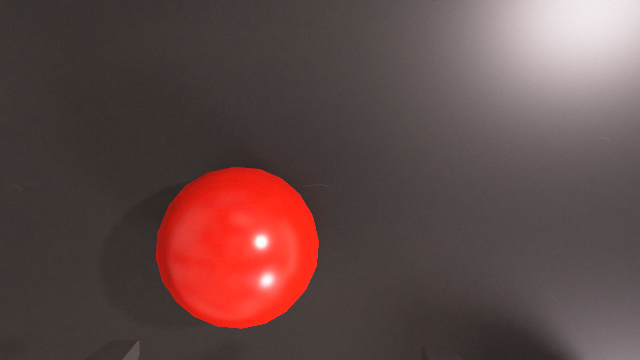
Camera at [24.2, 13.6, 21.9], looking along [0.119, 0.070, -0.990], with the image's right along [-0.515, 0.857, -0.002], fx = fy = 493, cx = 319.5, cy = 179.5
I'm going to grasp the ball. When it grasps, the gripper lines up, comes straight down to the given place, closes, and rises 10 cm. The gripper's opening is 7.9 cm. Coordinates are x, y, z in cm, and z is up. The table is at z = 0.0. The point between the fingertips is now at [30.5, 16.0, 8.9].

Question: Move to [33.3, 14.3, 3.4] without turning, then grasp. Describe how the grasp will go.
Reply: A finger catches its edge, and pushes it aside.

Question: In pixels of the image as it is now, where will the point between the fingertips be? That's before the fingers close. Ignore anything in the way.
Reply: [216, 319]

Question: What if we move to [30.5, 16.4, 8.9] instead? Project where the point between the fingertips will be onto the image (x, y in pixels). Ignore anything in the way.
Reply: [290, 355]

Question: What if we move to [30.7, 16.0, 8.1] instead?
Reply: [279, 342]

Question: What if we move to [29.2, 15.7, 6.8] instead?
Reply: [296, 281]
